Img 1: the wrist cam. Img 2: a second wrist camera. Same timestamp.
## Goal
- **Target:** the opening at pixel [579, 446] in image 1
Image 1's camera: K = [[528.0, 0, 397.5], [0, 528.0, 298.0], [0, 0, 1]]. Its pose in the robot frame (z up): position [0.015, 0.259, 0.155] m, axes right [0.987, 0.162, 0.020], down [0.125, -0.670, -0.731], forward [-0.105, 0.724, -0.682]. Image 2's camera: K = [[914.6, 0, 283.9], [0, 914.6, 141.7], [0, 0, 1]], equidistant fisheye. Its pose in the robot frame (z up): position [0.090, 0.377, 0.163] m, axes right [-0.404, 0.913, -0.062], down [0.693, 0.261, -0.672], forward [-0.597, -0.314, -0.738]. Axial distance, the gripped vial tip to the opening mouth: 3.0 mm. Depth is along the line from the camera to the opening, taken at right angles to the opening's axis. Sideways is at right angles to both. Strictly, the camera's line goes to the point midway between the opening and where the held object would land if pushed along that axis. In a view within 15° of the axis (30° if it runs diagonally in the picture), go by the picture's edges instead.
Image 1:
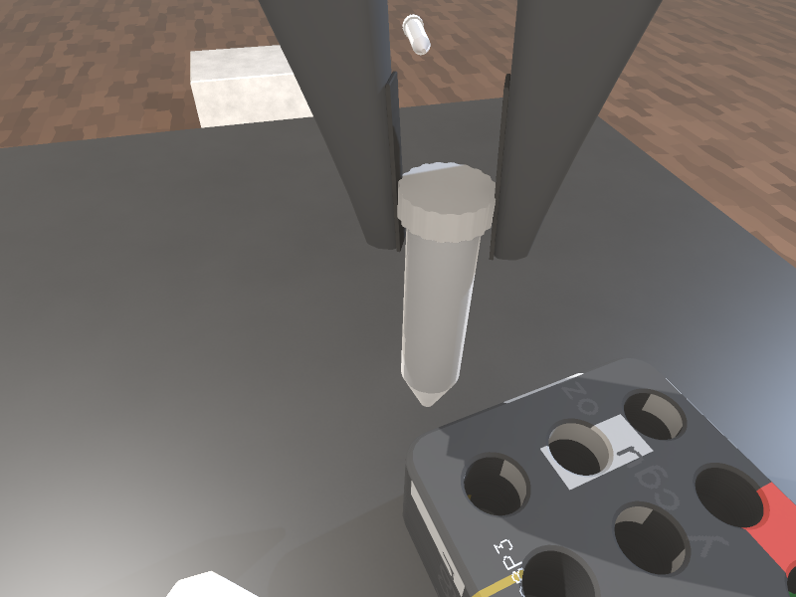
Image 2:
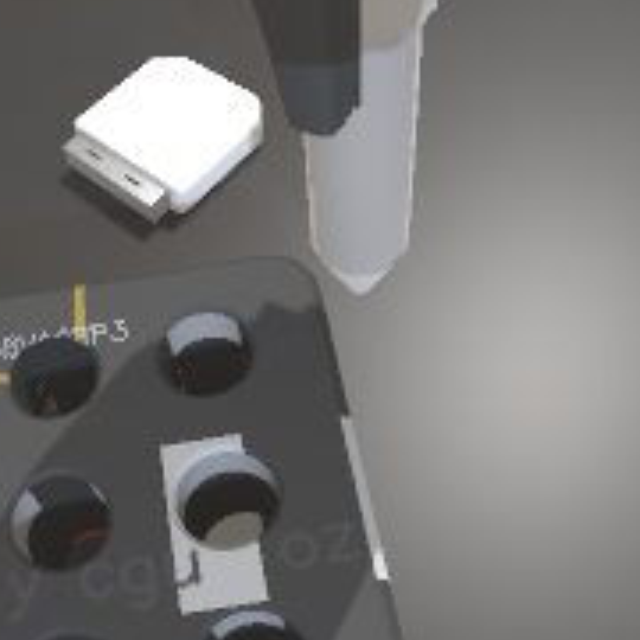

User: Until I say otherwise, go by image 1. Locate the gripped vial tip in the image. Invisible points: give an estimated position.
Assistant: x=427, y=401

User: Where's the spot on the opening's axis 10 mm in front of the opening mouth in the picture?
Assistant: x=589, y=425

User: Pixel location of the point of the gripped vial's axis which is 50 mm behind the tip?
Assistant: x=440, y=260

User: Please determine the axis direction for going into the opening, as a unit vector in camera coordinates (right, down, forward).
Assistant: [-0.02, 0.73, 0.68]

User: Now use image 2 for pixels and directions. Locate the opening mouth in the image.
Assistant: x=225, y=496

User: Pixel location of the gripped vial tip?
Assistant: x=359, y=284

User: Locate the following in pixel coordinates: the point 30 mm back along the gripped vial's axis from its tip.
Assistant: x=359, y=166

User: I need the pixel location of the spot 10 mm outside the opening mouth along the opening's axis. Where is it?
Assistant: x=217, y=472

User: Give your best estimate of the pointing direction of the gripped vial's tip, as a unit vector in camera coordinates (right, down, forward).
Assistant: [0.06, 0.67, 0.74]

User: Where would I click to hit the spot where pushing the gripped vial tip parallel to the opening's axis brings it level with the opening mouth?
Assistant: x=359, y=293

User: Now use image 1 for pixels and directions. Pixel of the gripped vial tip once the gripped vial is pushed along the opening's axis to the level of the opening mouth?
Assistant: x=426, y=407

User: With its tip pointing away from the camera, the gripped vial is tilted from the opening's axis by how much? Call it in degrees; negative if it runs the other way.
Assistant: 0
